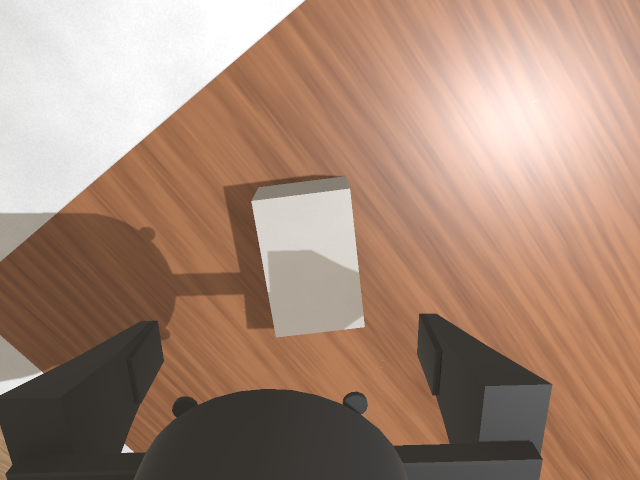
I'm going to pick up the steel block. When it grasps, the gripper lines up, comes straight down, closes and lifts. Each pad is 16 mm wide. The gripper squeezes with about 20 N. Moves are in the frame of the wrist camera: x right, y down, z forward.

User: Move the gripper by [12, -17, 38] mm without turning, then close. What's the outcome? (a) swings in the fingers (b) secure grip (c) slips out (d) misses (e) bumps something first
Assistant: b

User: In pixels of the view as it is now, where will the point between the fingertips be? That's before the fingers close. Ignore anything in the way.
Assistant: [323, 277]

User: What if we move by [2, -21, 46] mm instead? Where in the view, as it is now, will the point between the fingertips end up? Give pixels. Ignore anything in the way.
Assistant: [301, 267]

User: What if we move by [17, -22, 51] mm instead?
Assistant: [336, 264]

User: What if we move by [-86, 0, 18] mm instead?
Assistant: [62, 327]

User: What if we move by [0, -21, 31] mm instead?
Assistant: [294, 267]

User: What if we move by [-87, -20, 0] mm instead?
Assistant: [30, 277]

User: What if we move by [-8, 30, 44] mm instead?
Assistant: [278, 384]

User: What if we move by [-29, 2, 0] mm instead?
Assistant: [204, 344]
